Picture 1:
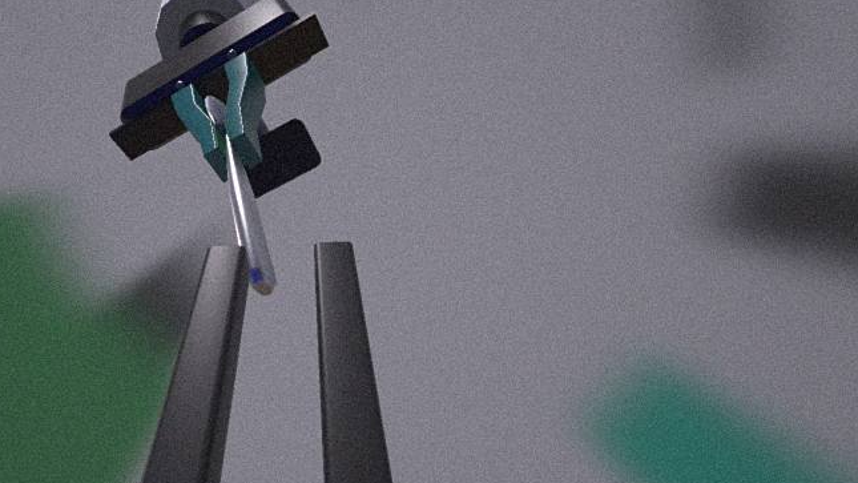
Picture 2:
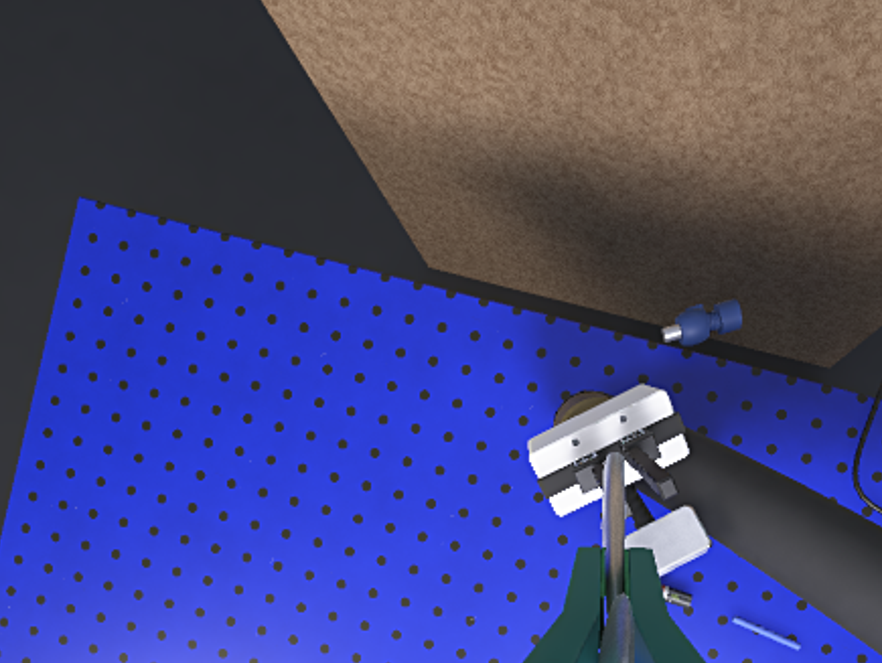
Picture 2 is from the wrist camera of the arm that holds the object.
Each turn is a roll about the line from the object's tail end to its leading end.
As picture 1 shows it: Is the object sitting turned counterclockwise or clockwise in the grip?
Counterclockwise

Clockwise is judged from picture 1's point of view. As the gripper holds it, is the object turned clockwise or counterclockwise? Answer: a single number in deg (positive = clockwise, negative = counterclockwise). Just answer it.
-11

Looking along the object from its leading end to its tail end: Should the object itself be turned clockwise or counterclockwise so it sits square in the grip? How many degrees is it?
Clockwise, 11 degrees
